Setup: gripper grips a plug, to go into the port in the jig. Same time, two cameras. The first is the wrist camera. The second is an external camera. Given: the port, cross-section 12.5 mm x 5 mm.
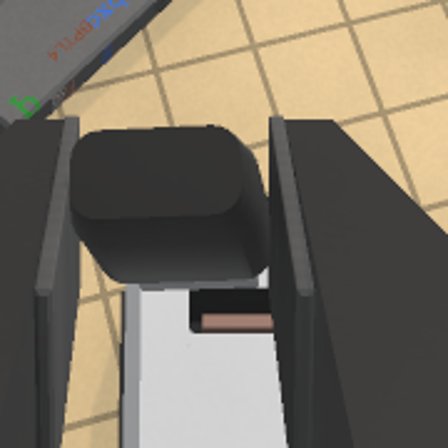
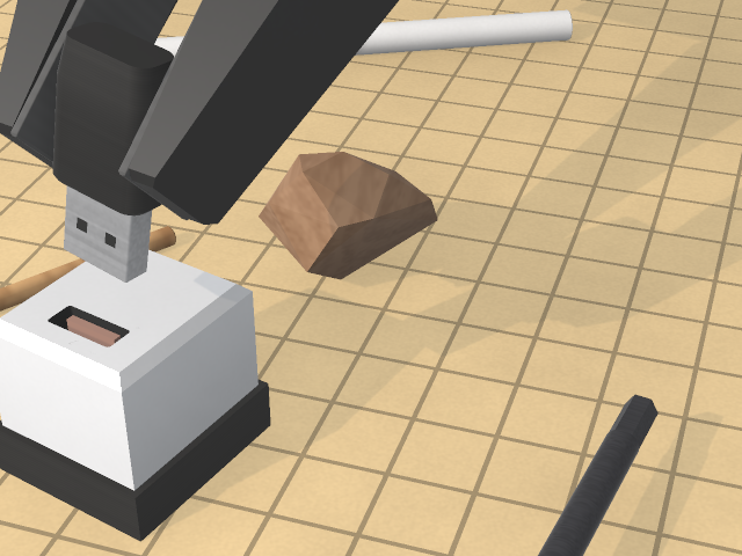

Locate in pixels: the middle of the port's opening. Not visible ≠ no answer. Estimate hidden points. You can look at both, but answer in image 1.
[246, 309]
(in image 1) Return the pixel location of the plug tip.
[199, 267]
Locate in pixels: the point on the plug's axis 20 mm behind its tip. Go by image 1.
[175, 214]
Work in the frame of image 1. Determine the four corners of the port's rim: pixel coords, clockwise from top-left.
[189, 286], [302, 286], [305, 333], [189, 333]
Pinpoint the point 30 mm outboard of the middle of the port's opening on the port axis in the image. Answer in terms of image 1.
[259, 204]
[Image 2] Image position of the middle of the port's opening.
[88, 326]
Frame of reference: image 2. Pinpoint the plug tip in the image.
[104, 261]
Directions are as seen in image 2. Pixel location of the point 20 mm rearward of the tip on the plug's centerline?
[113, 136]
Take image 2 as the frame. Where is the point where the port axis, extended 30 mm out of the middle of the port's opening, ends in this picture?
[62, 148]
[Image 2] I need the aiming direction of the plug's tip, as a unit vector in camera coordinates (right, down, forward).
[-0.16, 0.83, 0.53]
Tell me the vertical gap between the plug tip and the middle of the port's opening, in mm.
13.5
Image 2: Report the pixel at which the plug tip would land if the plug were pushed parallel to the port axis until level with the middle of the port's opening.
[115, 337]
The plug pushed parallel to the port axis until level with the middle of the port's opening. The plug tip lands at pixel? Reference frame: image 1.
[198, 310]
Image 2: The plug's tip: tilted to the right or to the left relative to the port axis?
Left
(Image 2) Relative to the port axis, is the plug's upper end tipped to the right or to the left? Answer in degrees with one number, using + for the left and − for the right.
-9
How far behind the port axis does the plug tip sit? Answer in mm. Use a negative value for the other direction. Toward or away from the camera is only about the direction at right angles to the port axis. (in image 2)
-3.9
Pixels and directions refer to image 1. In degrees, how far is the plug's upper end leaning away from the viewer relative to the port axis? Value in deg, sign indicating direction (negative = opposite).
-7
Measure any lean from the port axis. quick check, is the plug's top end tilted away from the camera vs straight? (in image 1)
no
